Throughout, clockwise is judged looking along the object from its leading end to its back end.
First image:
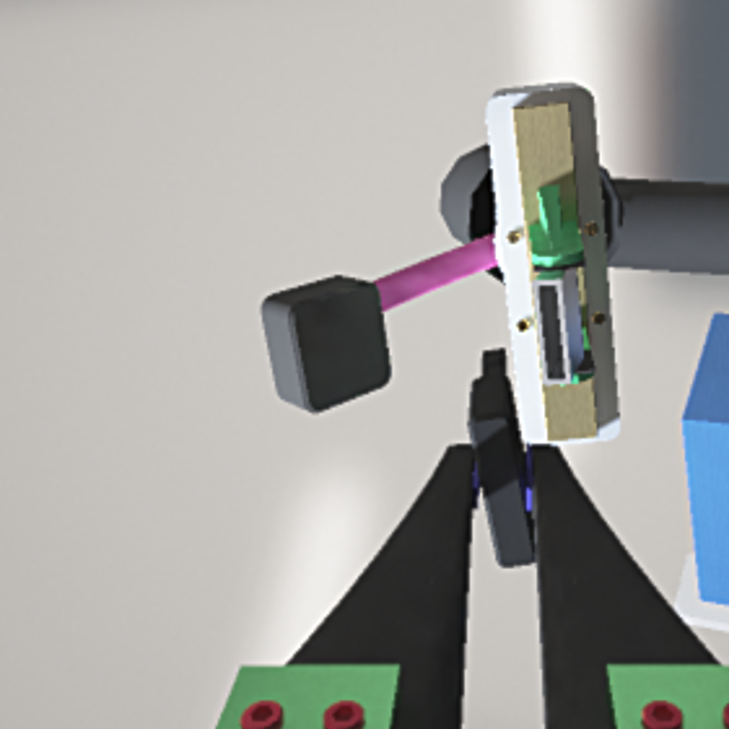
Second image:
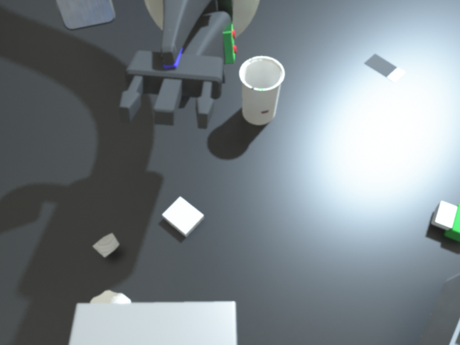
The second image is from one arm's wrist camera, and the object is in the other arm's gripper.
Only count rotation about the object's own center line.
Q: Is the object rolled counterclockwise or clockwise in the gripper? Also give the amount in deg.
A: Clockwise, 10°
